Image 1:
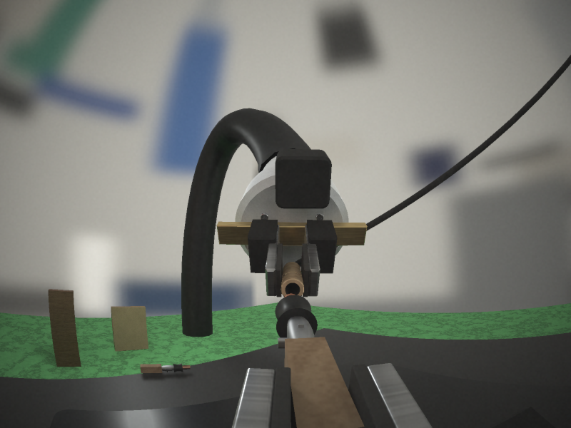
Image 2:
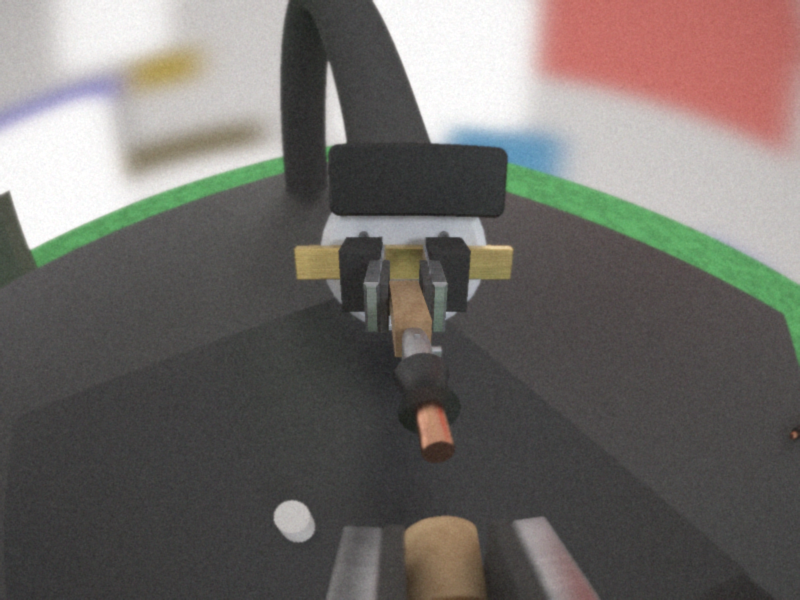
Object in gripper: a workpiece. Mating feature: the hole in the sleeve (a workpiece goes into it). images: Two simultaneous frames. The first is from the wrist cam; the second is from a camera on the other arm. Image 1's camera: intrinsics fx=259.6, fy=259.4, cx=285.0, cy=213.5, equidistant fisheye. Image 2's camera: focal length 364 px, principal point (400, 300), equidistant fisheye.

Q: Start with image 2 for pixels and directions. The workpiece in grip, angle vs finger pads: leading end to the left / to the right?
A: right
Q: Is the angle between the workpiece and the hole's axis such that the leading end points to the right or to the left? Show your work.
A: Leading end at (438, 452)
50 mm back along its center line: (409, 321)
If it were straight, that would be at (422, 321)
The difference has a component of 13.5 px to the left
At about 3.5 px/mm, that's 13.5 / 3.5 = 3.9 mm
Its rear end leans asin(3.9 / 50) = 4° that way, so its leading end points to the right
Answer: right
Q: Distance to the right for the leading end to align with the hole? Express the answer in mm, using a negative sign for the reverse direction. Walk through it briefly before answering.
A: Leading end at (438, 452), hole at (440, 533)
Gap along the axis ≈ 15.7 mm
Pushed straight in, it lands at (446, 530)
Its miss has a component of 6.9 px to the right
Scale that way ≈ 7.13 px/mm
Offset = 6.9 / 7.13 = 1.0 mm
Answer: -1.0
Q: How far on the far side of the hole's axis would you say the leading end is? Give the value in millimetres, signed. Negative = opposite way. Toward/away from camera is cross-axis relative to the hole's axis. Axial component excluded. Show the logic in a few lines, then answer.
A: Image 2: leading end at (438, 452), hole at (440, 533)
Image 1: leading end at (290, 300), hole at (292, 289)
Let g be the gap along the axis, d the offset away from image 2's camera, and s the offset to the right in image 2
s ≈ 1.0 mm
In image 2 it looks 14.0 mm out along the axis: 0.87 g - 0.49 d = 14.0
In image 1 it looks 4.2 mm out along the axis: 0.31 g + 0.93 d - 0.16 s = 4.2
Solving: g = 15.8 mm, d = -0.6 mm
Answer: -0.6
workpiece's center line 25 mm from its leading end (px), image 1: (297, 329)
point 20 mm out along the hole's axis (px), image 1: (293, 306)
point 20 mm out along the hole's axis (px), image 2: (431, 438)
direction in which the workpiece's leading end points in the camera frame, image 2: [0.08, 0.40, -0.91]
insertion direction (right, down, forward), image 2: [0.00, 0.40, -0.92]
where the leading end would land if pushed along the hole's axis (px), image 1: (290, 288)
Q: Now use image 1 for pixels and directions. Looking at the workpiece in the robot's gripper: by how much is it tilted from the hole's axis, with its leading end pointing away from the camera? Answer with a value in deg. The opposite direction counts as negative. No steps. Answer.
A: 0
